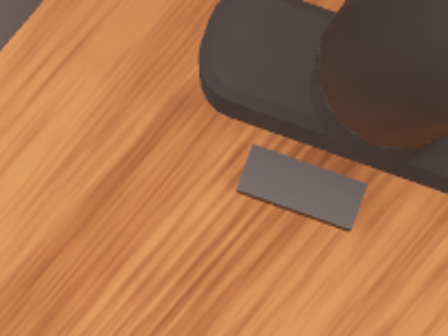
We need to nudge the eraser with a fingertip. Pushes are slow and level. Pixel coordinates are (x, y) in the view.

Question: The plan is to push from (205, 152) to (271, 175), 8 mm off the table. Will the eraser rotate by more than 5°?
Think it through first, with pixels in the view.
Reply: In the view, it goes mostly right.
The center of mass is at (301, 188).
The push's line passes through the center of mass.
Pushing right, through the center of mass, slides it with almost no turn.
Answer: No.
